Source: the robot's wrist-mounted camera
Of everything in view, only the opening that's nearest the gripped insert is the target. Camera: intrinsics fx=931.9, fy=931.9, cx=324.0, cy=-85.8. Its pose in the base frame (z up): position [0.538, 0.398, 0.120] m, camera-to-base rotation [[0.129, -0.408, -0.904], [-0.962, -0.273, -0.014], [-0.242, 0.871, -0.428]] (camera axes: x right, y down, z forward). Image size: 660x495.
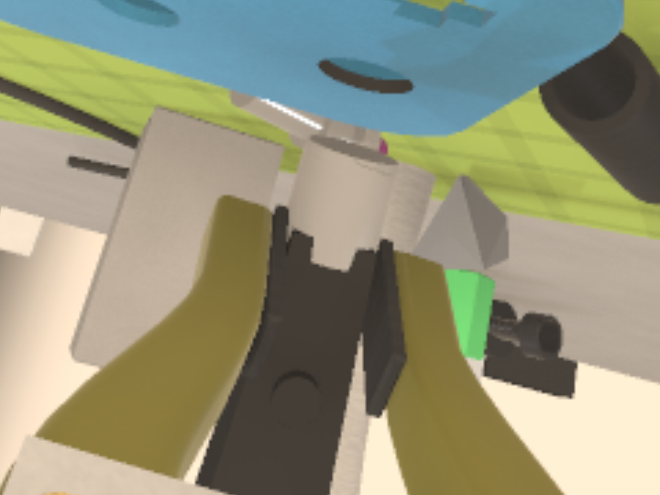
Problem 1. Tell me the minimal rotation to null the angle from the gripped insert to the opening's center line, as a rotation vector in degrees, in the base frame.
[0, 20, 0]
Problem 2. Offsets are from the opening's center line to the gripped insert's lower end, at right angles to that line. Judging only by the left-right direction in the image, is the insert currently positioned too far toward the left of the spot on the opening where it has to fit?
No
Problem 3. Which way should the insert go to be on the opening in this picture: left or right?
left
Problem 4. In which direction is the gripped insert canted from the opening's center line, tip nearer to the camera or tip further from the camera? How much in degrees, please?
20° nearer
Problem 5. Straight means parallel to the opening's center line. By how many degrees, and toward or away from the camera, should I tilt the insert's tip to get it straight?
20 degrees, away from the camera.
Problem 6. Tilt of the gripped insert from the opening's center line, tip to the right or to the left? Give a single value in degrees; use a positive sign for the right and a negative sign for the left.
2
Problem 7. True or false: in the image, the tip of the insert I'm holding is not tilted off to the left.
True
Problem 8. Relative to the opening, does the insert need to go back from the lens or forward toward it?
Back from the lens, 4.8 mm.
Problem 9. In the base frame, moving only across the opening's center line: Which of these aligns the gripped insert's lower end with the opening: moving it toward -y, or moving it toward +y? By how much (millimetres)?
0.2 mm +y
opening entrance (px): (365, 76)
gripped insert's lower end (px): (353, 149)
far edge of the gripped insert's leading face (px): (355, 143)
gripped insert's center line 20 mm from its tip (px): (314, 294)
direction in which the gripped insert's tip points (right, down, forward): [0.27, -0.96, 0.08]
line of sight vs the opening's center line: 74°
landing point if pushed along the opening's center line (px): (372, 68)
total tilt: 20°
